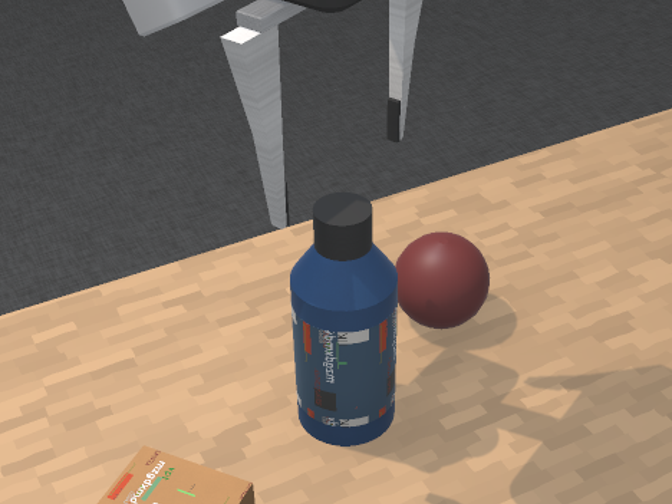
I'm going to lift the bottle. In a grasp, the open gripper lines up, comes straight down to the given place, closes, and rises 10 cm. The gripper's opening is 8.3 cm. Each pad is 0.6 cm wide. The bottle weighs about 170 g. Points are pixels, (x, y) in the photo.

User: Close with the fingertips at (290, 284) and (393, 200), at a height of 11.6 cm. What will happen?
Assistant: It's held firmly, and lifts cleanly.
